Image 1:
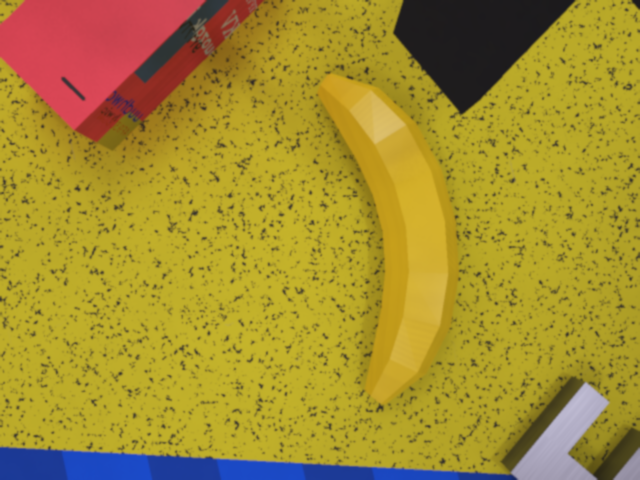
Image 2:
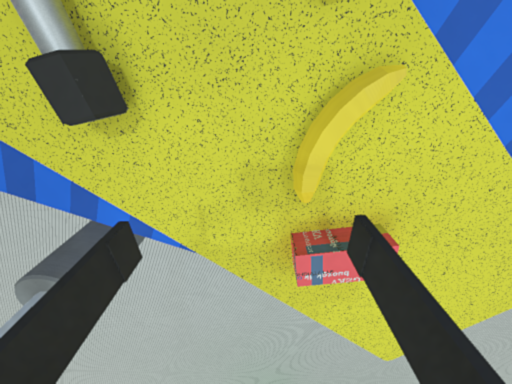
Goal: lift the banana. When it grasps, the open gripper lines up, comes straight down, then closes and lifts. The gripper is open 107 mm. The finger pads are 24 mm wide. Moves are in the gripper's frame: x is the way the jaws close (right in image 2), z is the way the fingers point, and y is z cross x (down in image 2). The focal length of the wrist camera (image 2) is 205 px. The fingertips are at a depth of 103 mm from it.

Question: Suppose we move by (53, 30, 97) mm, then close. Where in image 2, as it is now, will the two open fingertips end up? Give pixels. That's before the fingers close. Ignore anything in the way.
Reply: (249, 196) and (359, 192)

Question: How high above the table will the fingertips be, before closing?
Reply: 6 mm

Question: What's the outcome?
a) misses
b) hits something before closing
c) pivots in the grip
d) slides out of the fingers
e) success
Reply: e

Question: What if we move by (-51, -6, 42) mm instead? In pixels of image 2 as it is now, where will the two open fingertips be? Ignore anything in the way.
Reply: (91, 194) and (249, 189)

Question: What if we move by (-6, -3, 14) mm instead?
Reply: (137, 219) and (331, 214)

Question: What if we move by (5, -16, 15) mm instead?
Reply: (151, 197) and (354, 191)

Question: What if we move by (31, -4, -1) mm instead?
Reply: (194, 233) and (417, 227)
